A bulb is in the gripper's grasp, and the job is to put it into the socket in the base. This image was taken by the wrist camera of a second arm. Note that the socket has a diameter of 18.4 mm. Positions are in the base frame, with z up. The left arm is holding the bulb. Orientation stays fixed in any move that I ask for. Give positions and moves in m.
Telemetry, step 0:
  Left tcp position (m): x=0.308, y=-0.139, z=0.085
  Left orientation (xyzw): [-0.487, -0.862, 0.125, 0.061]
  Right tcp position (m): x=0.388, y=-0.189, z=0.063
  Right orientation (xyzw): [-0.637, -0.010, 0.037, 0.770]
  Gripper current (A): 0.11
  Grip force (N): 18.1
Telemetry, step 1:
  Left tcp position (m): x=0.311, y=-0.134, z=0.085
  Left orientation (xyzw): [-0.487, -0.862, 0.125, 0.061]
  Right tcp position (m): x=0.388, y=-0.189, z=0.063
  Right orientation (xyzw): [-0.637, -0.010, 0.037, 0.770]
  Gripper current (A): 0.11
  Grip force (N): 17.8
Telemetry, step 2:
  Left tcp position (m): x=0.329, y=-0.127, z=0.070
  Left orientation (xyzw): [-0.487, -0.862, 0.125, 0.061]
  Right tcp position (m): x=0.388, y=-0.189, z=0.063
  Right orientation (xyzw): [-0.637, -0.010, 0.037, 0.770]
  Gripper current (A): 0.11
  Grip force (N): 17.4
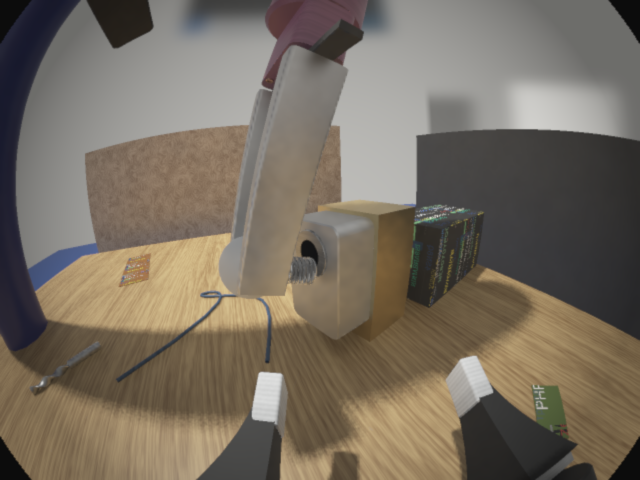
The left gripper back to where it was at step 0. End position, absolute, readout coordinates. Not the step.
x=0.308, y=-0.139, z=0.085
